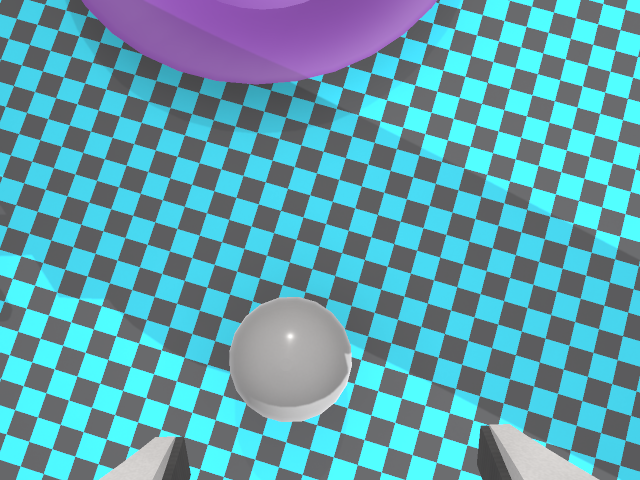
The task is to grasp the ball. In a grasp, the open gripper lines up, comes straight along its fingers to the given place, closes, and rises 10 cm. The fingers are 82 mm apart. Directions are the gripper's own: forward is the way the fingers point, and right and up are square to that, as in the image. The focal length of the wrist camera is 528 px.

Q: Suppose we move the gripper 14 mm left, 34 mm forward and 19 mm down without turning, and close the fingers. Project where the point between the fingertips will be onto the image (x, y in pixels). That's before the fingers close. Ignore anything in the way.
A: [292, 421]

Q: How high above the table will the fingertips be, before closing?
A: 18 mm

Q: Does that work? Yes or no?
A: No

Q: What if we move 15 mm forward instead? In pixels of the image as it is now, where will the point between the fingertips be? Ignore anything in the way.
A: [331, 413]

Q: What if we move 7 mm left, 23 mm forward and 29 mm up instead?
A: [303, 320]
